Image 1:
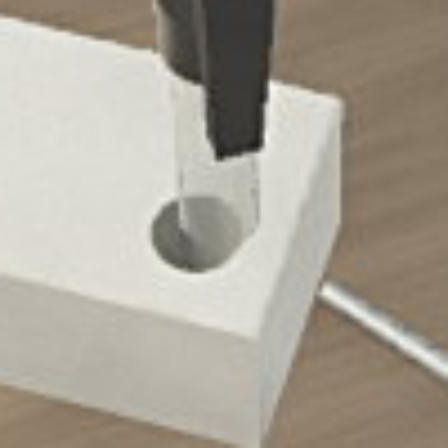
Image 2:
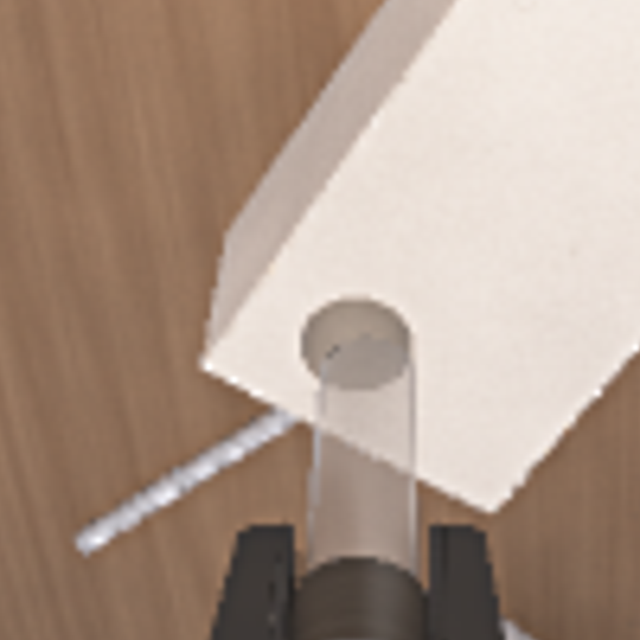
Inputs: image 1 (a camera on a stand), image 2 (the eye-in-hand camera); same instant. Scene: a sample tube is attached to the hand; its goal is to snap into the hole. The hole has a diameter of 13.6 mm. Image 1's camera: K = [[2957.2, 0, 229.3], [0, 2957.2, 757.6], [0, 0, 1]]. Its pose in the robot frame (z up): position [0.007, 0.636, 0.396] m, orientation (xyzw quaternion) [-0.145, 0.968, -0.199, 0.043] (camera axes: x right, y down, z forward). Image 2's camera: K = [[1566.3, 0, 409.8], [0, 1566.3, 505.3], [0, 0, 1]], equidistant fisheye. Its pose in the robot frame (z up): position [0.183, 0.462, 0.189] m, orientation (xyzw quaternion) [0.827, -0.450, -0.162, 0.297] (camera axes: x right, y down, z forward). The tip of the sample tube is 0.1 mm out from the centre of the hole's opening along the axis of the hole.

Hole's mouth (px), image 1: (196, 233)
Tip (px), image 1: (220, 218)
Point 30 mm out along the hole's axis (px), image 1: (188, 109)
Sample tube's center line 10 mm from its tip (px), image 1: (218, 178)
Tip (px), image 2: (368, 373)
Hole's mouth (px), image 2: (356, 345)
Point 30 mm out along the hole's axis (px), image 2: (348, 505)
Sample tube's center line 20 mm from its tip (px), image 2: (364, 476)
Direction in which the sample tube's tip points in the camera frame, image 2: [0.00, -0.64, 0.77]
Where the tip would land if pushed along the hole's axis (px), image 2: (368, 372)
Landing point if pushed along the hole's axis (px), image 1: (220, 218)

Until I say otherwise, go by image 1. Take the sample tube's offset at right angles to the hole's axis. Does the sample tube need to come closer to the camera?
Yes.

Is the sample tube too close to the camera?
No.

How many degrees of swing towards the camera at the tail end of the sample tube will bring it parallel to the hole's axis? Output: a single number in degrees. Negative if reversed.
0

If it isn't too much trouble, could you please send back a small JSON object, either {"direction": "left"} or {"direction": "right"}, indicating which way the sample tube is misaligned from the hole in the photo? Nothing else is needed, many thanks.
{"direction": "right"}

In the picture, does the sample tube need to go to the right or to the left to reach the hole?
It needs to go to the left.
